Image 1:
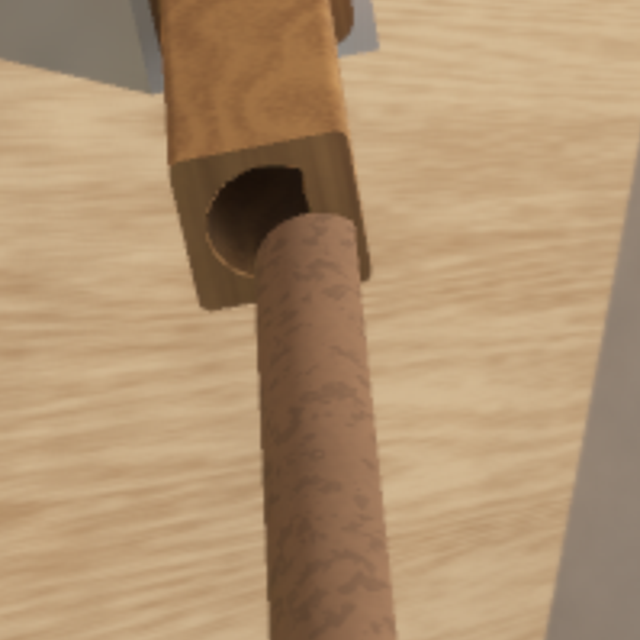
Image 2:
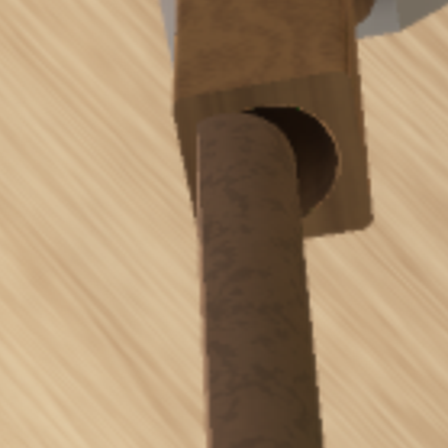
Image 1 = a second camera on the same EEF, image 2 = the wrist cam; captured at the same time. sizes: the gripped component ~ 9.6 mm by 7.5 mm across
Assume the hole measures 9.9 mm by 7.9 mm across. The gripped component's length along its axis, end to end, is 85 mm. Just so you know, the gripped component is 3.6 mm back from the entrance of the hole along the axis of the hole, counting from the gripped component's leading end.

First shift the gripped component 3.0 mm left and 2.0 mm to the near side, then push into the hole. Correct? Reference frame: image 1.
Not yet. Tilt the gripped component's tail end 3 degrees to the far side, pivoting on its leading end. Roll it 11 degrees counterclockwise, as seen from its tail end. Then make that move, and guide it straight in.
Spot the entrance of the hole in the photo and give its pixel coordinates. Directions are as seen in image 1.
(271, 223)
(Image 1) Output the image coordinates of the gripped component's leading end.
(316, 266)
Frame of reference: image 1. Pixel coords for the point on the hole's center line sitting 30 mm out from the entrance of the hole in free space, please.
(297, 462)
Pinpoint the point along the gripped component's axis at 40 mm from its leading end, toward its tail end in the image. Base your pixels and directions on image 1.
(341, 588)
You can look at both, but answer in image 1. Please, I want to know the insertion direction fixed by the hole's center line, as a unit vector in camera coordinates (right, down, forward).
[-0.02, -0.66, 0.75]
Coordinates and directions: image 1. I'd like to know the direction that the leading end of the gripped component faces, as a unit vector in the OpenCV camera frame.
[0.01, -0.62, 0.78]
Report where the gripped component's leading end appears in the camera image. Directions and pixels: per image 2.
(232, 167)
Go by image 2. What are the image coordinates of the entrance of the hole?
(273, 164)
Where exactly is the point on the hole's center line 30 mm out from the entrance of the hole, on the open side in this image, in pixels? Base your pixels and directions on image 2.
(280, 373)
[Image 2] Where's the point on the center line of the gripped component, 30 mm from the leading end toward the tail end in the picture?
(247, 398)
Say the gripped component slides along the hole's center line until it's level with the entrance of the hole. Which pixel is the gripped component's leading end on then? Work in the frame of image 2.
(232, 144)
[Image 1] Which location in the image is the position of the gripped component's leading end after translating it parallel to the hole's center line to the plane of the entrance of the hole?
(313, 240)
